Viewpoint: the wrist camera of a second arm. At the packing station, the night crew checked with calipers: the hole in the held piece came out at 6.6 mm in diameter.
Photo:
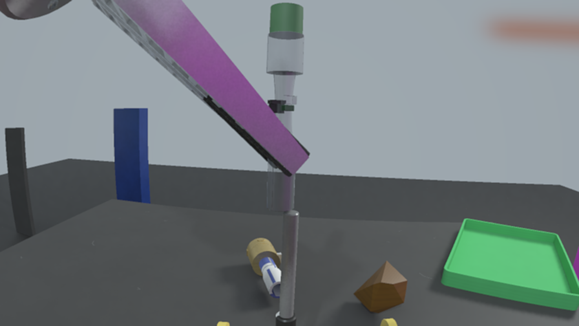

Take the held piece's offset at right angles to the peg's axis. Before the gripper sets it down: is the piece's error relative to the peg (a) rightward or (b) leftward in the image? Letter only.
b
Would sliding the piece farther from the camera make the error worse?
Yes
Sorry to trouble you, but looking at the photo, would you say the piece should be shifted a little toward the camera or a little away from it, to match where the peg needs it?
toward
